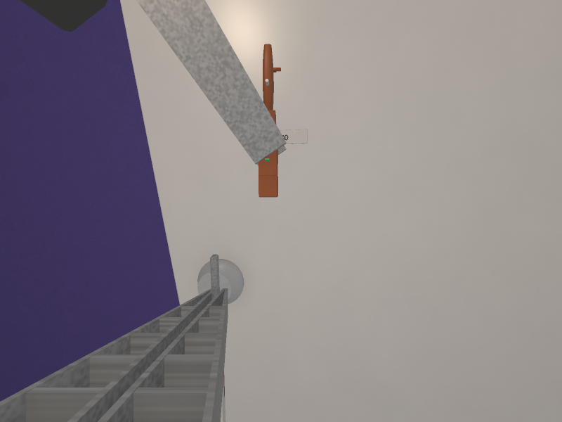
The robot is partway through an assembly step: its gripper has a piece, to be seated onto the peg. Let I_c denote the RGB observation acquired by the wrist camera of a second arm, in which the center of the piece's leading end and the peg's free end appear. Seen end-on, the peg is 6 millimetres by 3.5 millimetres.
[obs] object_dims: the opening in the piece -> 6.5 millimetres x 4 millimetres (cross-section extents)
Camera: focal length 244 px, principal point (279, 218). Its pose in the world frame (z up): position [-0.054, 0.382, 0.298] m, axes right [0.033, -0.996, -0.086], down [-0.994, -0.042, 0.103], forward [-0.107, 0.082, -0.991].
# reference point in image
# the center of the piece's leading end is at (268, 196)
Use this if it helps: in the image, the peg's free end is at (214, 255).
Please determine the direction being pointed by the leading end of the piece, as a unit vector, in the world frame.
[-1.00, -0.03, -0.02]

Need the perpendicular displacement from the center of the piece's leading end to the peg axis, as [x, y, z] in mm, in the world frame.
[-0.7, 28.6, -8.5]

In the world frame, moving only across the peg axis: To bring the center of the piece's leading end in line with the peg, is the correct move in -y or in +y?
+y

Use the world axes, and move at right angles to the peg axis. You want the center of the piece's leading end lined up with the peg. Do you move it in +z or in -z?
-z

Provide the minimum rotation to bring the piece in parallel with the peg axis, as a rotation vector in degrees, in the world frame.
[0, 0, 0]

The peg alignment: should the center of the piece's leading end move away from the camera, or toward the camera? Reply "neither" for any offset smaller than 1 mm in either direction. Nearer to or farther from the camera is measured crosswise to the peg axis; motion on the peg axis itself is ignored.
Away

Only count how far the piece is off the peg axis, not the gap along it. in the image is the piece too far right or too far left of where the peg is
too far right

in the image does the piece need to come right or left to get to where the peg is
left
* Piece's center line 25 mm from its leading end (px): (268, 137)
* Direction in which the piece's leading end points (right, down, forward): [0.00, 0.99, 0.12]
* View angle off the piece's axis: 88°
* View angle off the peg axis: 75°
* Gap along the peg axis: 29.3 mm
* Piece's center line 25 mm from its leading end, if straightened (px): (268, 137)
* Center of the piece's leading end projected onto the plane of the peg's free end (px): (269, 261)
